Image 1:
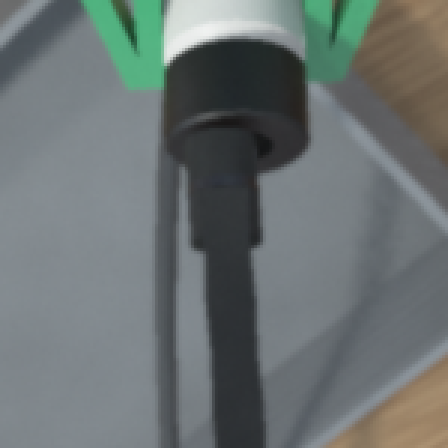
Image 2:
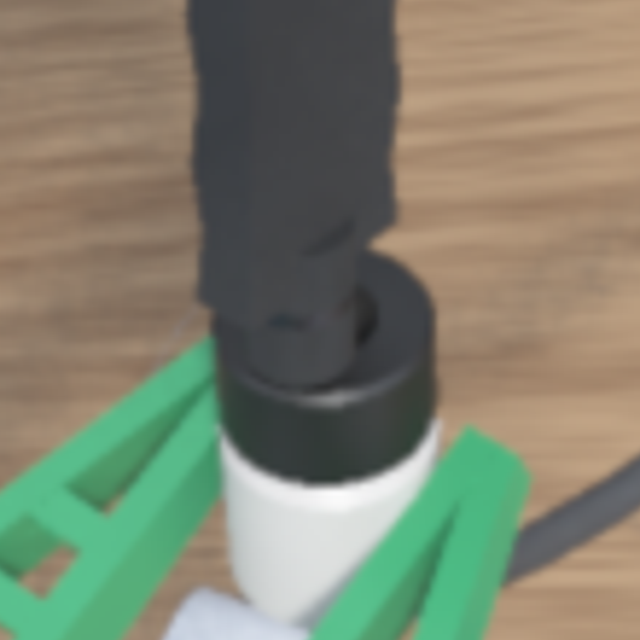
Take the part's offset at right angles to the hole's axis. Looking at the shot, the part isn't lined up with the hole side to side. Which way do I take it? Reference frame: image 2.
Right
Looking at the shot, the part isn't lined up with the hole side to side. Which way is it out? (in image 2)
Left
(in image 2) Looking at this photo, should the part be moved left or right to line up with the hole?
It should be moved right.
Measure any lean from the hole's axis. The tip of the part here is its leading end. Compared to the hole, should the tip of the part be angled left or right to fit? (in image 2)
Right.
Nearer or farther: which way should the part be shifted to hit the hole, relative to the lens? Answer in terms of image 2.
Farther
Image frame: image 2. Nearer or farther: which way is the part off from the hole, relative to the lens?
Nearer
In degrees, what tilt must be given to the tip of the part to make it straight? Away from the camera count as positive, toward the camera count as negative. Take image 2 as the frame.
+5°
